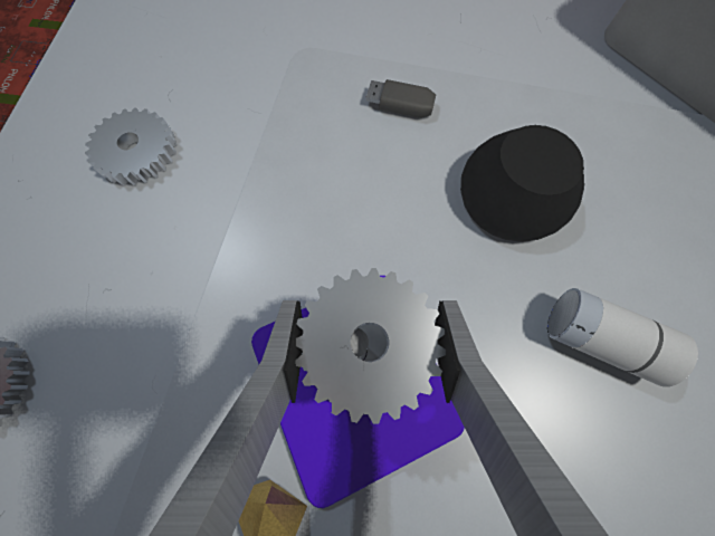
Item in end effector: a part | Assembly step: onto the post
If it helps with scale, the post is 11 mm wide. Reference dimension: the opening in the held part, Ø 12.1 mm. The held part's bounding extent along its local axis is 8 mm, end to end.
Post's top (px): (353, 342)
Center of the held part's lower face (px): (368, 342)
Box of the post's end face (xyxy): [338, 327, 368, 358]
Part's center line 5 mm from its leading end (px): (369, 342)
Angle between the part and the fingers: 53 deg
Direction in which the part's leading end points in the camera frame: [0.00, 0.23, 0.97]

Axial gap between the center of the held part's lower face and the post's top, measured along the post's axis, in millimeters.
Unclear when looking along the axis: about 0 to 12 mm. A side view would help.
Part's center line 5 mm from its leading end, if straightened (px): (369, 340)
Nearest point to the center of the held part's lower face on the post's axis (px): (353, 339)
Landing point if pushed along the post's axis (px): (368, 345)

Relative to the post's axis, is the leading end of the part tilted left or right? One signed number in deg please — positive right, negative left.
0

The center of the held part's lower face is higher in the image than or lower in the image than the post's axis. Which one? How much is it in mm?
1.1 mm lower
